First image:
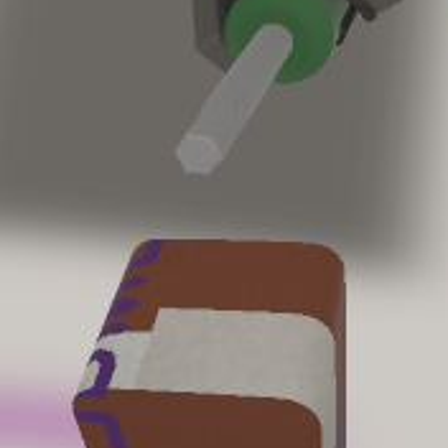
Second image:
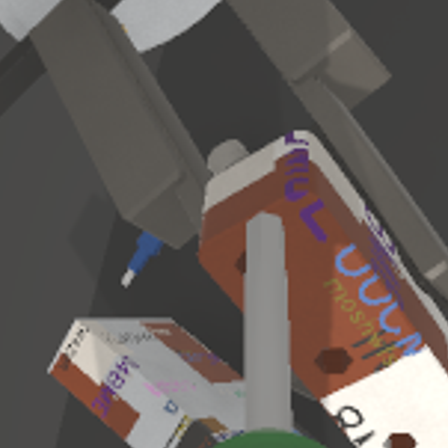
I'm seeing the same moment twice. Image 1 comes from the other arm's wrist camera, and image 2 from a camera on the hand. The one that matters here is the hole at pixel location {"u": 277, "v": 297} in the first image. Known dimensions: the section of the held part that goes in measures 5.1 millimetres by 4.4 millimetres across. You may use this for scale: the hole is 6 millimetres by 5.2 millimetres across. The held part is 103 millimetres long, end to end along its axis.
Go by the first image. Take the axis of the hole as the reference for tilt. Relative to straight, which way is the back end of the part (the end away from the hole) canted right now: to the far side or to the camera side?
Far side

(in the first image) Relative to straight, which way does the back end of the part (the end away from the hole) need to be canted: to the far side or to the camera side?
Camera side

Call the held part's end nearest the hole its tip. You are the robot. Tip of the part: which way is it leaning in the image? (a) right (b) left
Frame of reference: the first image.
b

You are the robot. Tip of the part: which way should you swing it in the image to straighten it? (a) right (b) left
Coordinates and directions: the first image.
a

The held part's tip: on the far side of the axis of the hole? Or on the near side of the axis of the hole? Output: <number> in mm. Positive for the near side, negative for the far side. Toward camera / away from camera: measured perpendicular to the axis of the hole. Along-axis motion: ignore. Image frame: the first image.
+6.5

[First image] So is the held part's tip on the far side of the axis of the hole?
no

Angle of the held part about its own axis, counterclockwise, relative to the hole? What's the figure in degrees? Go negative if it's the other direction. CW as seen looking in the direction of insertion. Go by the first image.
-22

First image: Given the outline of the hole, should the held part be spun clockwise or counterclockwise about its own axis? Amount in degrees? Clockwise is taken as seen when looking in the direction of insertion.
counterclockwise, 22°

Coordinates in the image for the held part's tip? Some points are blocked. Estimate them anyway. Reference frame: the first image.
(197, 156)

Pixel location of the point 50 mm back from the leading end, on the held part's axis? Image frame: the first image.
(290, 18)

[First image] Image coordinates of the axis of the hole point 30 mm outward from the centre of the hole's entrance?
(313, 140)

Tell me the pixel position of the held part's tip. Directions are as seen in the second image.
(265, 225)

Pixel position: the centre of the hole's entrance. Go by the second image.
(255, 266)

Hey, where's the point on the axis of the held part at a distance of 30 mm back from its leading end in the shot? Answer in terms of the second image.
(267, 395)

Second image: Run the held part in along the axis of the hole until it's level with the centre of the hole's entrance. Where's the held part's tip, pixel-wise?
(266, 188)

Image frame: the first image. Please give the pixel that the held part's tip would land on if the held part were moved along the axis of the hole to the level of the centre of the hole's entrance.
(174, 213)
